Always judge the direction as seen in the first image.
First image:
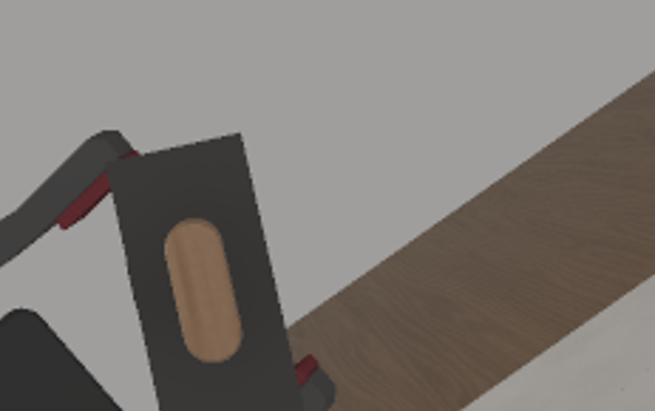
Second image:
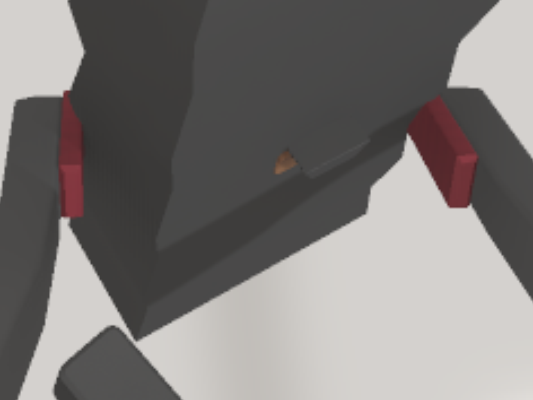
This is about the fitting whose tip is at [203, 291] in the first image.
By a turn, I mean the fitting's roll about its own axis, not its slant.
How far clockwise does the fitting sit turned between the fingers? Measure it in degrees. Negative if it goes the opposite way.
+28
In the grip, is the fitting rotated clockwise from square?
Yes
